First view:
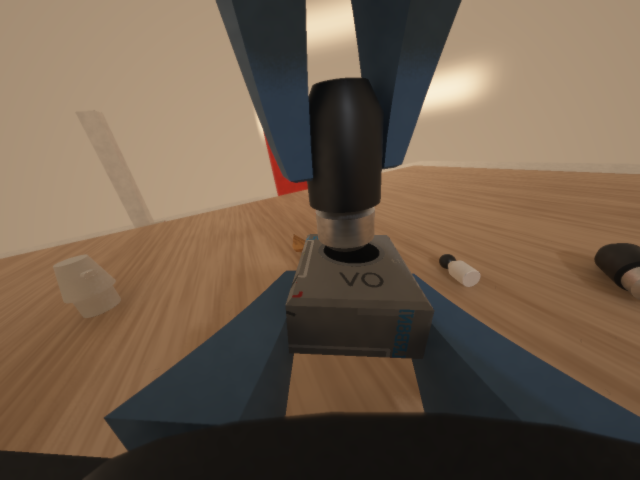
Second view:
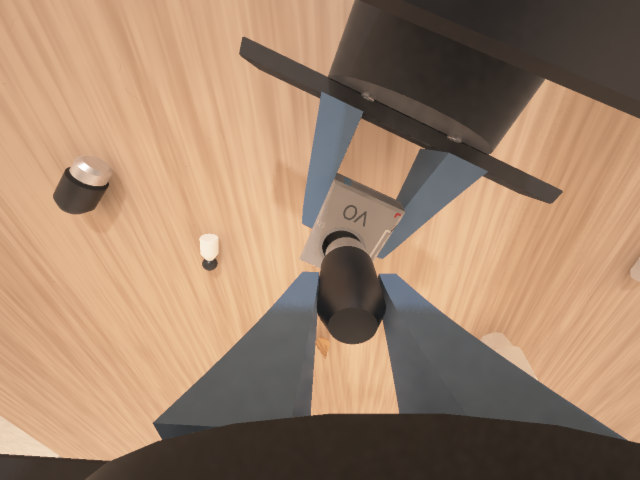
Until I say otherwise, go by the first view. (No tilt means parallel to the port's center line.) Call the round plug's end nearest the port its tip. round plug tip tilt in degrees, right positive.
4.1

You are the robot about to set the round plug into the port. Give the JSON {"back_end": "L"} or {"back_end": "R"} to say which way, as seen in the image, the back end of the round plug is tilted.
{"back_end": "L"}

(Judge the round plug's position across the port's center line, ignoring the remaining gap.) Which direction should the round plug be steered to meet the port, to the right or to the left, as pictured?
It should be steered to the right.

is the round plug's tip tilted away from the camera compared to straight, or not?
yes

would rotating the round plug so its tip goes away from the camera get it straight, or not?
no
